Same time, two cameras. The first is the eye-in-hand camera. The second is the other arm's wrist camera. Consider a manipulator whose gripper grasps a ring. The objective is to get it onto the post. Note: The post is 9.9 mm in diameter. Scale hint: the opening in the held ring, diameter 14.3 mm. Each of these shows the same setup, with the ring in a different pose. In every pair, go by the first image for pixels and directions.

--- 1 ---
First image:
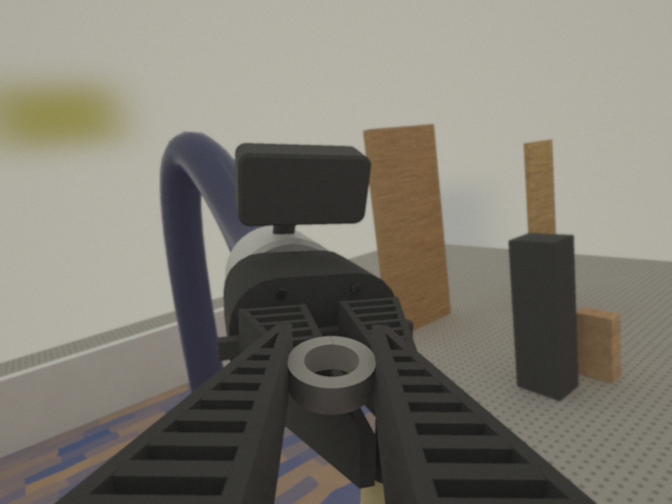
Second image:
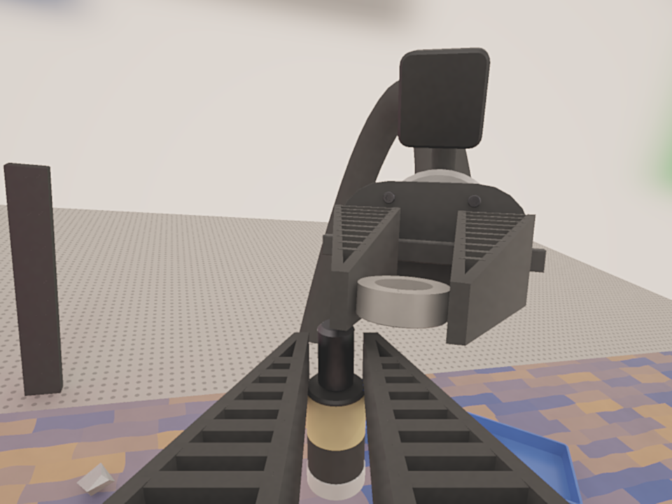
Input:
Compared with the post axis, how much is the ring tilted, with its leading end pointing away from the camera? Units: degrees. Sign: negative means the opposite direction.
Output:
9

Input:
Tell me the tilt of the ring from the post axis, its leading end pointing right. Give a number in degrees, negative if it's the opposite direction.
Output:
-1
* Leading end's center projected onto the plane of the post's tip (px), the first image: (331, 401)

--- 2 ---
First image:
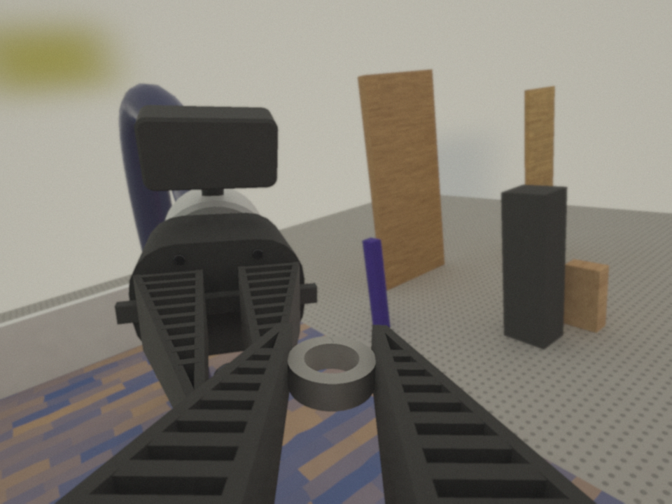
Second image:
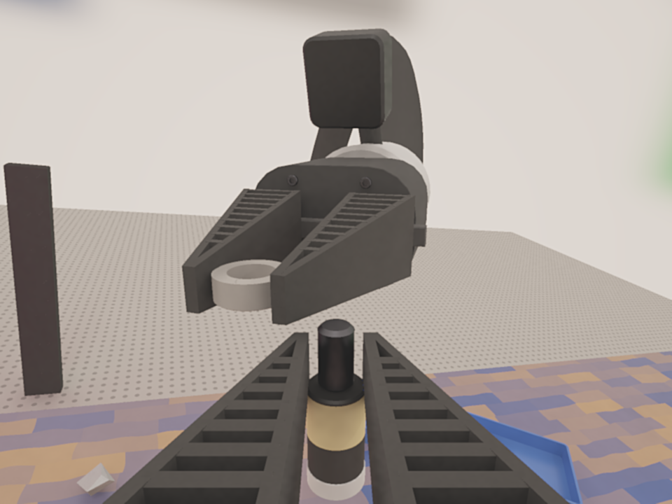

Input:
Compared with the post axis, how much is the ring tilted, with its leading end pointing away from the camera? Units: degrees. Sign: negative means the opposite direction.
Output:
0

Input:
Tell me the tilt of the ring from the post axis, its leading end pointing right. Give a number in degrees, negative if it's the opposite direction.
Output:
0
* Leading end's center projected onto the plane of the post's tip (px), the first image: (331, 388)
